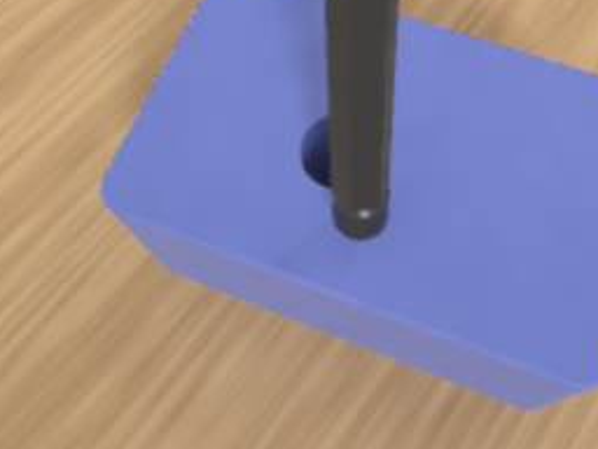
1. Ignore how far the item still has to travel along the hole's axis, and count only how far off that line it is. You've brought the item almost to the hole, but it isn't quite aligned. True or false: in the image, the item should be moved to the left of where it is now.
True
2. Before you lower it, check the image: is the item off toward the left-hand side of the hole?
No
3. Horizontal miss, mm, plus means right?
3.3 mm
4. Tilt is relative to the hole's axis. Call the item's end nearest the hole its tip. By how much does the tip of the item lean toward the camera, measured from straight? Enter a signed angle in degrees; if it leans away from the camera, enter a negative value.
16°
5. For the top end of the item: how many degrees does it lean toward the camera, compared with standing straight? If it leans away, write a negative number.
-16°
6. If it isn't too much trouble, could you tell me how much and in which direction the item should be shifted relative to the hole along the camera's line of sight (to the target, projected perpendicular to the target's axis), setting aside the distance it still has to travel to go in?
13.4 mm away from the camera
